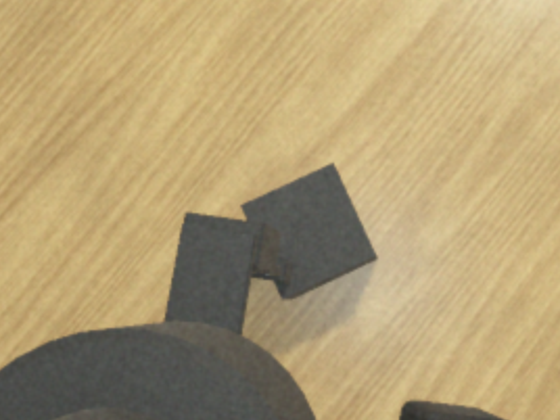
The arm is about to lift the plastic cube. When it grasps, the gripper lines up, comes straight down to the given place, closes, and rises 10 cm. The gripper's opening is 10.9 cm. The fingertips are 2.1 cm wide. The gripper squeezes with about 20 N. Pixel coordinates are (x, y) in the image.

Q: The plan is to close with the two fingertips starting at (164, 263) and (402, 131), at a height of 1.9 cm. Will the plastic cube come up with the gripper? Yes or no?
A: Yes
